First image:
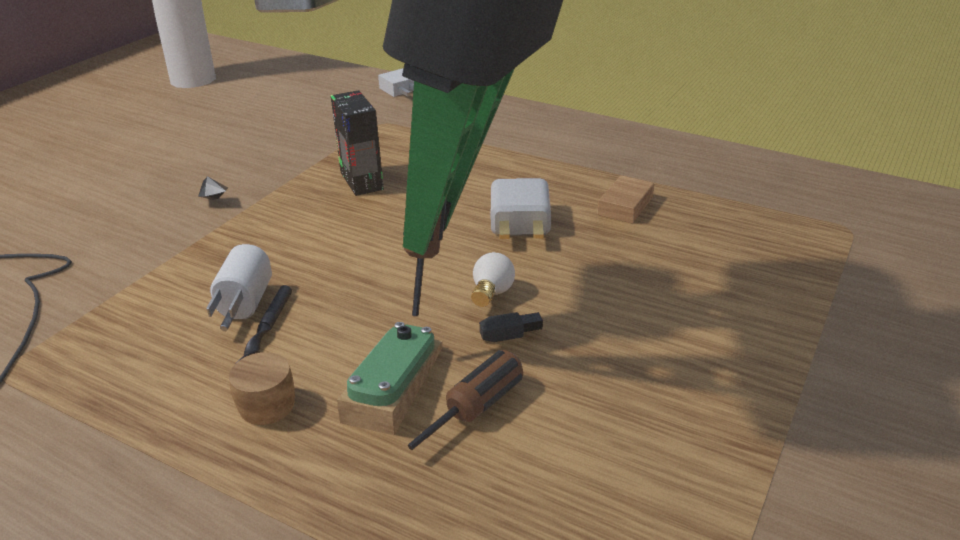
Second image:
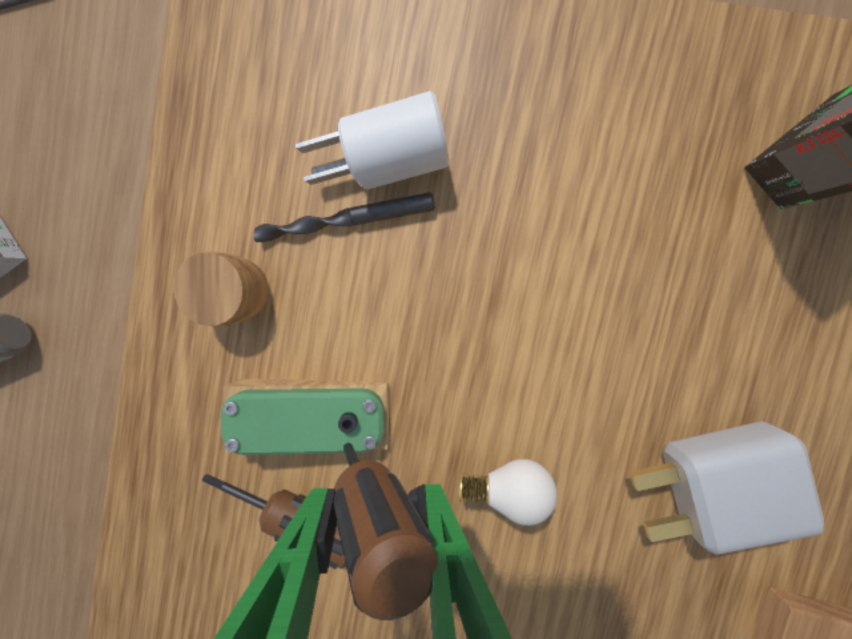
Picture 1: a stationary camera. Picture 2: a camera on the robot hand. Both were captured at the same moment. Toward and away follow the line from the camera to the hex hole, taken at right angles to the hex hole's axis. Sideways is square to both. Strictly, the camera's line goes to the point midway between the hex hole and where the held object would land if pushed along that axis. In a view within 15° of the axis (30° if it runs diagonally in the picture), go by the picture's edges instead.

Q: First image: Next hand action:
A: Tilt the held screwdriver's rear end 6° left and 15° towards the camera, pivoting on its tip. Shift the held screwdriver 6.0 mm left and 1.0 mm away from the camera. Then slide it straight in.
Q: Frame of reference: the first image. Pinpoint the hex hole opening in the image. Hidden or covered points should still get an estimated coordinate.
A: x=404, y=328
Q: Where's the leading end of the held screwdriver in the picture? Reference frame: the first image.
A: x=415, y=315
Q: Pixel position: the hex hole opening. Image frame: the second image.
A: x=347, y=424
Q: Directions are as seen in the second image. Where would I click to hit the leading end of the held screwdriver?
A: x=347, y=446
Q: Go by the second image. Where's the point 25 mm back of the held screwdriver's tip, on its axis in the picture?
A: x=358, y=475
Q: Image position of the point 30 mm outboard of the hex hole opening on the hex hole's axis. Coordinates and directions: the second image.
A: x=334, y=455
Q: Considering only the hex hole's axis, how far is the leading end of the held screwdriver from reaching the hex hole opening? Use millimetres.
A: 8.5 mm
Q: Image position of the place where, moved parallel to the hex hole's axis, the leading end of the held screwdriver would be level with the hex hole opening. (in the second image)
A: x=350, y=438
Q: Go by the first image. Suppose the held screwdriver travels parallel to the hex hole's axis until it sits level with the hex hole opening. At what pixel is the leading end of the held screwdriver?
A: x=415, y=329
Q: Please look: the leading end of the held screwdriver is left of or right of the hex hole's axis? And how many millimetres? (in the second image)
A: 3.4 mm right
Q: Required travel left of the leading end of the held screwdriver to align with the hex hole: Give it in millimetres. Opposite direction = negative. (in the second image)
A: 3.4
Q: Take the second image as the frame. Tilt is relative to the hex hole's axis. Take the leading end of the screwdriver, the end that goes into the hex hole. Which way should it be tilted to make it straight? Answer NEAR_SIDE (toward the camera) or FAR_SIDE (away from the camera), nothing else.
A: NEAR_SIDE
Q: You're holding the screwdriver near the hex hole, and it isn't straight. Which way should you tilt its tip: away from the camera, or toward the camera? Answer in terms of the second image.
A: toward
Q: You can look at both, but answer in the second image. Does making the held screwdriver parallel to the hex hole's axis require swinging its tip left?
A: No
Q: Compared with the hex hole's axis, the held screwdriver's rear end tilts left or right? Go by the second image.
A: Right
